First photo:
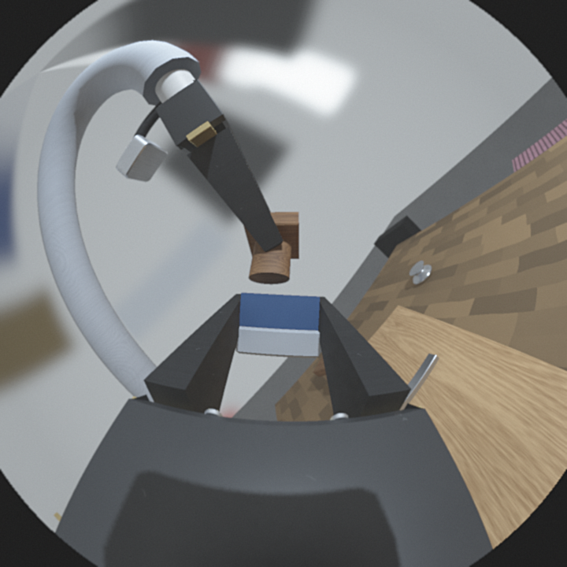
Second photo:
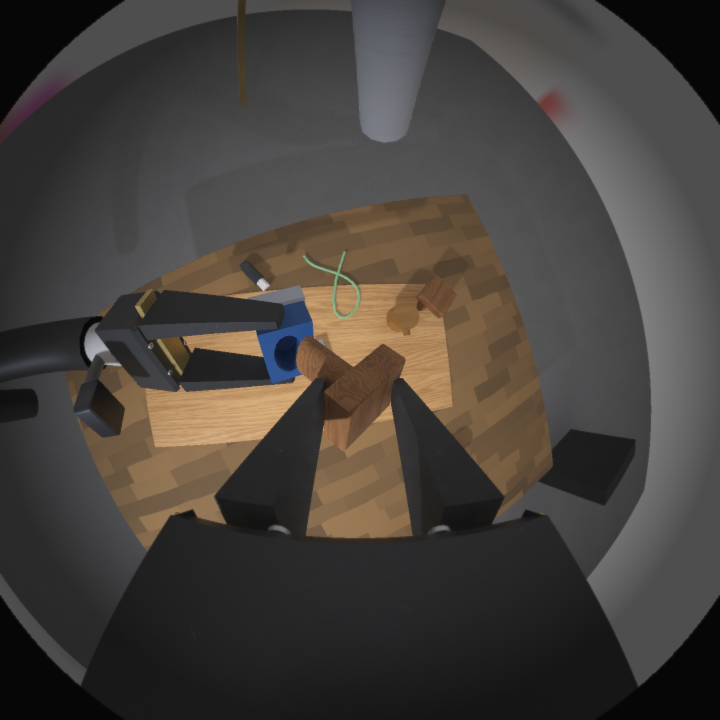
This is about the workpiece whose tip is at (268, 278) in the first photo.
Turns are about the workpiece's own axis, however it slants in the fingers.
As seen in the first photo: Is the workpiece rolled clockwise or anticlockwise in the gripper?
Anticlockwise
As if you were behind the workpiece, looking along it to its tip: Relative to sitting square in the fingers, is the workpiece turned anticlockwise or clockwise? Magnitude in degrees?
Clockwise, 10 degrees
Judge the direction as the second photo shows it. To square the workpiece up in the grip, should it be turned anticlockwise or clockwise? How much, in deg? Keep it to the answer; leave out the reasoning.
Anticlockwise, 10 degrees
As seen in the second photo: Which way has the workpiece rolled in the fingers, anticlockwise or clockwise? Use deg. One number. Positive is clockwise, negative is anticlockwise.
+10
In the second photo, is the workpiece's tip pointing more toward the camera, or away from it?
Away
